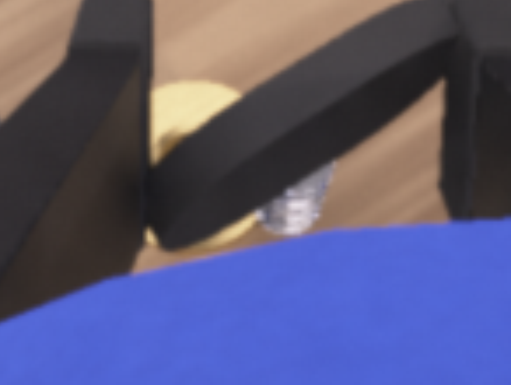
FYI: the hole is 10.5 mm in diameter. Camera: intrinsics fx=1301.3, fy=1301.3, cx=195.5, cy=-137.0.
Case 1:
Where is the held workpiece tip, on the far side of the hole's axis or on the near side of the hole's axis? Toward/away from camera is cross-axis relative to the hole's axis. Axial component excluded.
near side

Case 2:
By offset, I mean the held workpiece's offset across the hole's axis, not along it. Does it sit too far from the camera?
No.

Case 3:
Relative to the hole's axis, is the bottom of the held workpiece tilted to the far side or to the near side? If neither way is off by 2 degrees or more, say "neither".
far side

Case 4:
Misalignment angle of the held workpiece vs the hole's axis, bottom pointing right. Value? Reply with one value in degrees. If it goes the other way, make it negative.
-5.0

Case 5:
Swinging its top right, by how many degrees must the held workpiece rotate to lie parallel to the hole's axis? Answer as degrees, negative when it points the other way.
-5.0
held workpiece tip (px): (286,201)
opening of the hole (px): (190,163)
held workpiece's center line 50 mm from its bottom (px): (312,90)
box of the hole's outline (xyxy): [155, 129, 225, 198]
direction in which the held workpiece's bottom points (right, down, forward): [0.00, 0.47, 0.88]
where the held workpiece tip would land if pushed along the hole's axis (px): (286,202)
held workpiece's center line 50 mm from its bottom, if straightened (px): (263,61)
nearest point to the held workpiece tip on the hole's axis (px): (189,161)
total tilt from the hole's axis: 7.2 degrees
